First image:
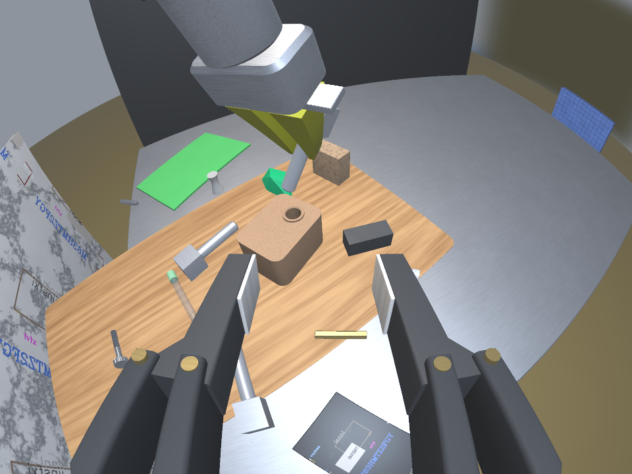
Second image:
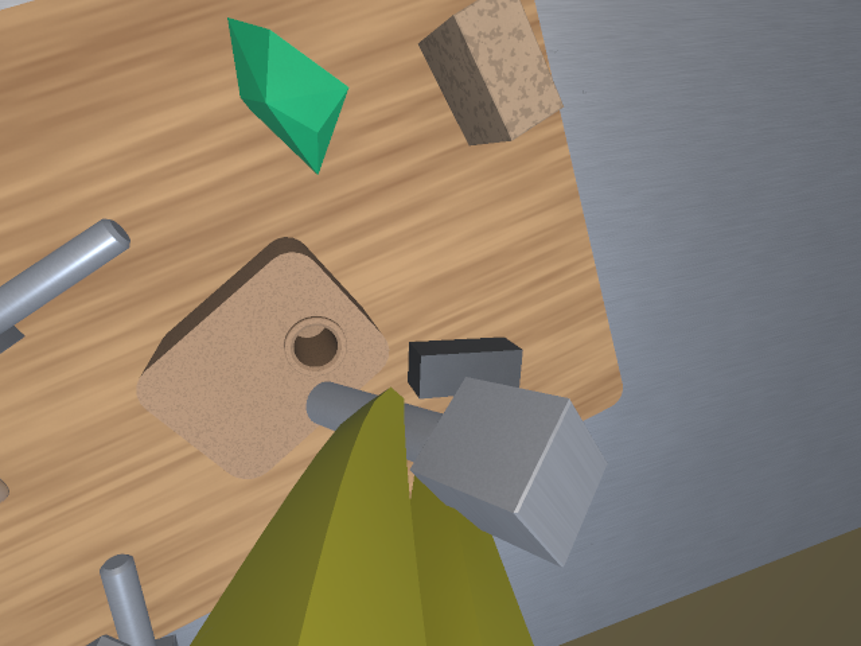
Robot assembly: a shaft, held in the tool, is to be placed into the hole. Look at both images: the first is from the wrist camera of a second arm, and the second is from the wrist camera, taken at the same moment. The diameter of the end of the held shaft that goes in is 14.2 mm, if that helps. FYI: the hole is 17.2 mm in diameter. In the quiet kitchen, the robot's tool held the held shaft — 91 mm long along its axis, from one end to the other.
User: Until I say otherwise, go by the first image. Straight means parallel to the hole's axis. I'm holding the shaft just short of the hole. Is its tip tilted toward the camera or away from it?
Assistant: Toward the camera.
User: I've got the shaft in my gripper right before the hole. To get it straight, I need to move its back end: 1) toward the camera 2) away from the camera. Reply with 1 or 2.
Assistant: 1
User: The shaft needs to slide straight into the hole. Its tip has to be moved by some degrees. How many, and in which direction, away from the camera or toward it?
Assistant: 11 degrees, away from the camera.
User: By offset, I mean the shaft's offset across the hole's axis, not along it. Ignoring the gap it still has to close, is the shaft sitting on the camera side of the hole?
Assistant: Yes
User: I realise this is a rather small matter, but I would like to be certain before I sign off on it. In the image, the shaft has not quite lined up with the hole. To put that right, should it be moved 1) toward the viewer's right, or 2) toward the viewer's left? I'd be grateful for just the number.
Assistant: 1
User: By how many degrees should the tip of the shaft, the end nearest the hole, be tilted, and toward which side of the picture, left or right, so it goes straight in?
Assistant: 27° to the right
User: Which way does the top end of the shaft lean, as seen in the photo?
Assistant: Right
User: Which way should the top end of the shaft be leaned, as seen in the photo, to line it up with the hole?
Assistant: Left
